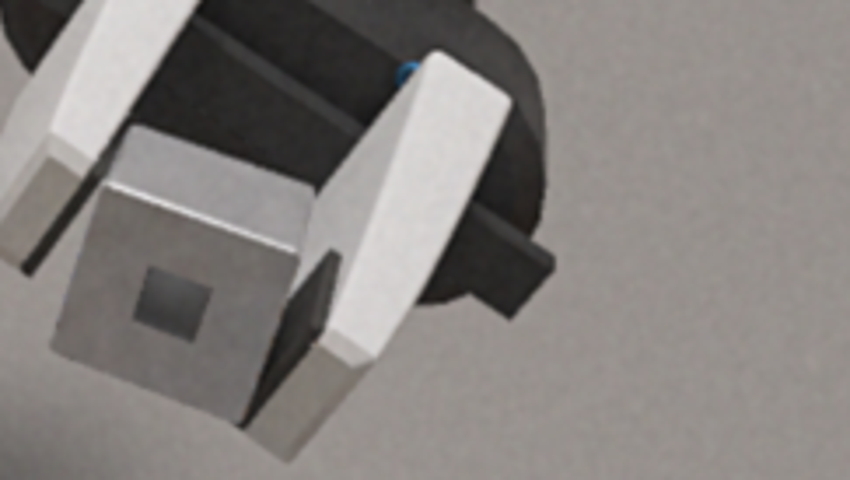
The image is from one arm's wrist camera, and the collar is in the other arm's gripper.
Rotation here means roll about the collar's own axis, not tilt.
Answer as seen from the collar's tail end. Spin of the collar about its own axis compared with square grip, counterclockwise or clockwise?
clockwise
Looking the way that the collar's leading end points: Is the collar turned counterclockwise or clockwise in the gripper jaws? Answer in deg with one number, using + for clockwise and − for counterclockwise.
16
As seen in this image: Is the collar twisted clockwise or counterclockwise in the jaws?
counterclockwise
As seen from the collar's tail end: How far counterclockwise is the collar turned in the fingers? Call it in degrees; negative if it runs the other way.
-16
